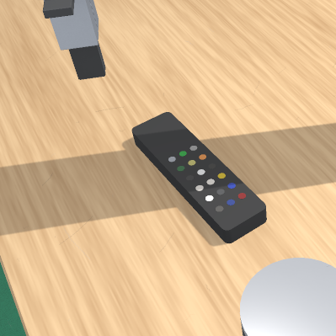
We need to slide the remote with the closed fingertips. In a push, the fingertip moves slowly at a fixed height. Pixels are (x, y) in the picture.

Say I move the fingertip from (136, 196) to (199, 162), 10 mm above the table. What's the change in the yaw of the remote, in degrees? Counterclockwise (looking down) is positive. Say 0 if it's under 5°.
-25
